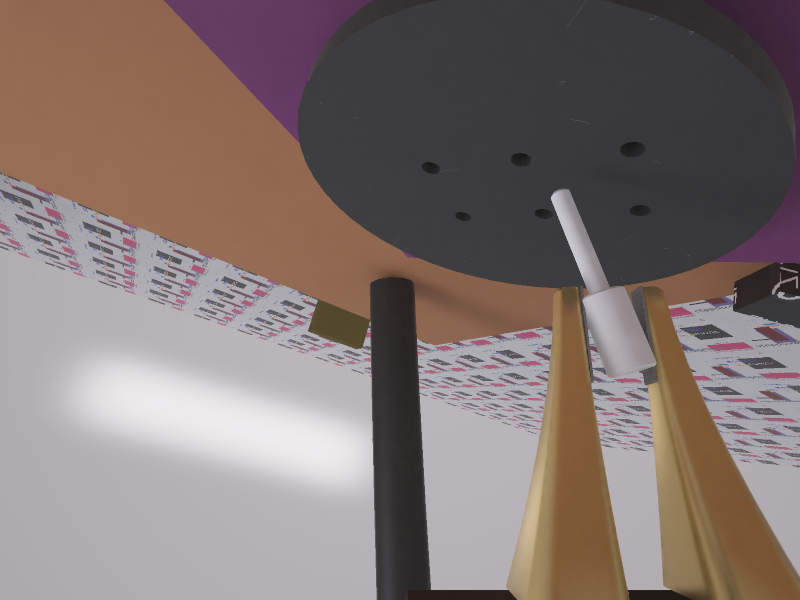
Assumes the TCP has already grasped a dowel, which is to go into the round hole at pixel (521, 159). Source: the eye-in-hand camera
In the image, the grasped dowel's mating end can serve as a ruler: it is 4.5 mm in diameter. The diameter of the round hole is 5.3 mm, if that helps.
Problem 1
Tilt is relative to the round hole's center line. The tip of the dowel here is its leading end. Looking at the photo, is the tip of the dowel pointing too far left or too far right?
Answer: It's pointing too far left.

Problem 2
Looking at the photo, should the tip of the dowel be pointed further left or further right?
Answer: It should be pointed further right.

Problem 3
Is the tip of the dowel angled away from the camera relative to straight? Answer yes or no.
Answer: no

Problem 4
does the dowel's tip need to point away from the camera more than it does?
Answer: yes

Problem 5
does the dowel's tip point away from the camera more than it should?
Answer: no

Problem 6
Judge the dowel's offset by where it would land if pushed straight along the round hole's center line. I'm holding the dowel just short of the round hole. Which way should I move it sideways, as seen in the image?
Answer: Left.
